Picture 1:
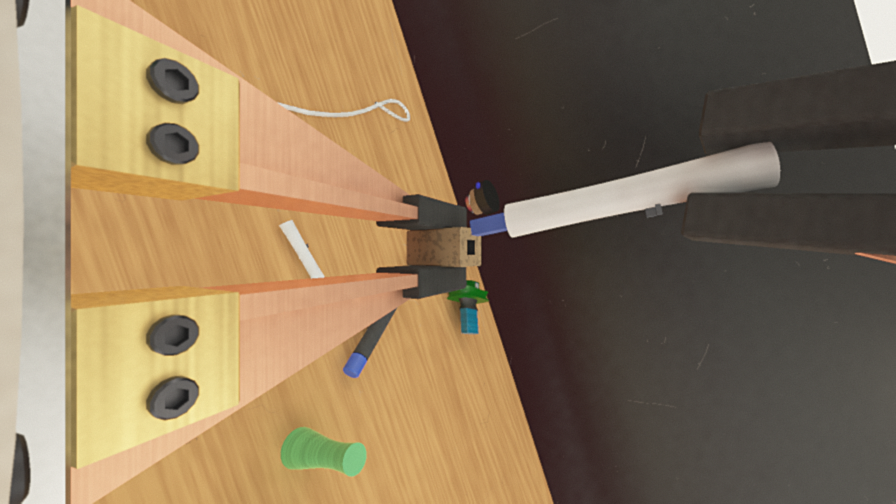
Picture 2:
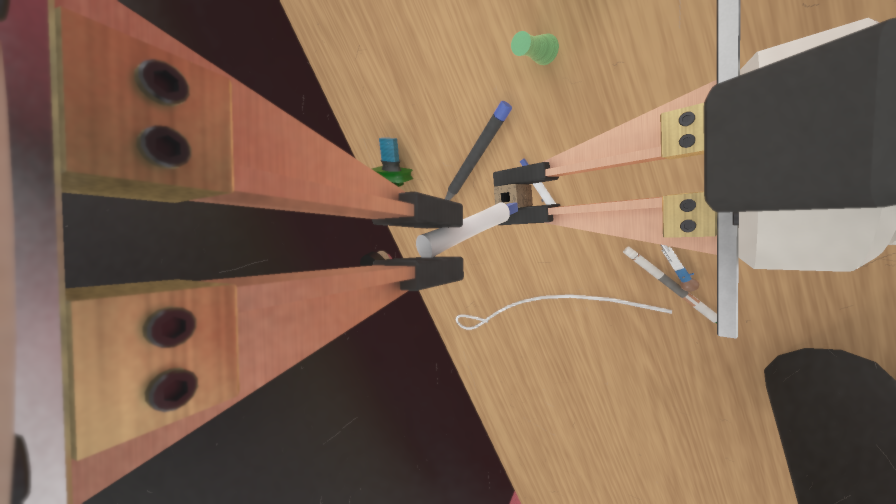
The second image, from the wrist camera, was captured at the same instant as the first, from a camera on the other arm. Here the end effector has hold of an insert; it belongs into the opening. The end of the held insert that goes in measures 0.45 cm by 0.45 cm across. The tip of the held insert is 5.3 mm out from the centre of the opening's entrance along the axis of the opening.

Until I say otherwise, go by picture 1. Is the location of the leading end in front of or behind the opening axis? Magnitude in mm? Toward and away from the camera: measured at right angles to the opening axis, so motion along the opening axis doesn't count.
6.4 mm in front
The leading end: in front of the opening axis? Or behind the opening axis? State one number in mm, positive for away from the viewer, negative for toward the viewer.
-6.4
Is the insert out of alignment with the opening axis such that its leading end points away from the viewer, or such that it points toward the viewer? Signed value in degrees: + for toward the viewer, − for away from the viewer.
8.1
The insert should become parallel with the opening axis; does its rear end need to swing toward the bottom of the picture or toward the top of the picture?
down
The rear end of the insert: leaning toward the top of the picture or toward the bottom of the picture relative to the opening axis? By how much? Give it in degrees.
8.9° up
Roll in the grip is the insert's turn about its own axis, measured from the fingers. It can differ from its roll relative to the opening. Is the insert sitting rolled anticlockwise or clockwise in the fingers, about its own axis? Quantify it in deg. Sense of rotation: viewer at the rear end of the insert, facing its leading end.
Can't tell exactly from this view: somewhere between 13.0° clockwise and 17.0° anticlockwise. A closer look or another angle would help.
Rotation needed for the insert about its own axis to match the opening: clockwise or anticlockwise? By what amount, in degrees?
Unclear from this view: probably between 10.0° clockwise and 21.0° anticlockwise. I'd look again from closer, or from another side.
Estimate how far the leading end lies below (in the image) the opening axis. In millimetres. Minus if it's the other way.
-5.9
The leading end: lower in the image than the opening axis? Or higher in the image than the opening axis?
higher
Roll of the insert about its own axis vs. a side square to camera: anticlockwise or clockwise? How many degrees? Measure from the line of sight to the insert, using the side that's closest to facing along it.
Can't tell exactly from this view: somewhere between 31.0° clockwise and 1.0° anticlockwise. A closer look or another angle would help.
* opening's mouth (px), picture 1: (471, 247)
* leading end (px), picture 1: (473, 228)
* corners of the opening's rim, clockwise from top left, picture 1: (466, 239), (475, 239), (475, 254), (466, 254)
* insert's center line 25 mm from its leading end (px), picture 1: (556, 210)
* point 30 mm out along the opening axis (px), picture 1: (561, 246)
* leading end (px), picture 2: (514, 206)
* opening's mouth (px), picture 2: (505, 197)
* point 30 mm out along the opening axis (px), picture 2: (478, 198)
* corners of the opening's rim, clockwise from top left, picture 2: (500, 193), (509, 191), (510, 201), (501, 202)
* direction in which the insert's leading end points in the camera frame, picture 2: [0.64, -0.32, 0.70]
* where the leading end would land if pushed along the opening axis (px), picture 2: (517, 206)
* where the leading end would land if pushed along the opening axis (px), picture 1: (459, 229)
